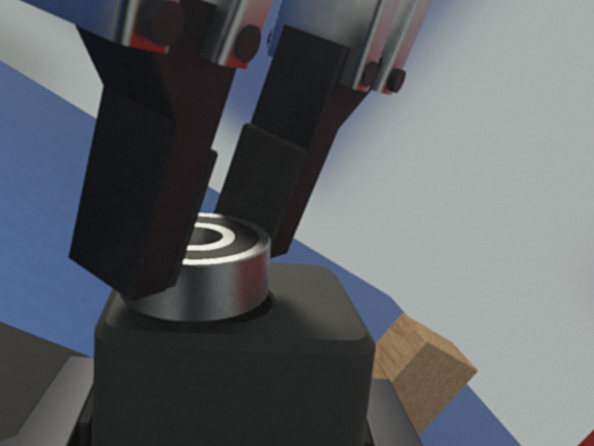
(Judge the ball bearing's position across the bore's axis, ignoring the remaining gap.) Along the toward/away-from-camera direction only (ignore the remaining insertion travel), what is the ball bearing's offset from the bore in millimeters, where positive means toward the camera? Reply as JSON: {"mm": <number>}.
{"mm": 6.9}

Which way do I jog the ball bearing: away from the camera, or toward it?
away

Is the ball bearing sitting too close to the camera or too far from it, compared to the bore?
Too close

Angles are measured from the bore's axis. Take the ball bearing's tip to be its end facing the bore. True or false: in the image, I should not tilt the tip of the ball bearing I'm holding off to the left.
False

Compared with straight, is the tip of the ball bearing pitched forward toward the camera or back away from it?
The tip is pitched back away from the camera.

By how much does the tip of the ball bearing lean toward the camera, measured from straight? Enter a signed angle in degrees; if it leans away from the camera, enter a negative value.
-4°

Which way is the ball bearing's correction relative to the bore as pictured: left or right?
Right

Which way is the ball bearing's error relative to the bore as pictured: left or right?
Left

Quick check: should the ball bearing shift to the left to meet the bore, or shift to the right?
It should shift to the right.
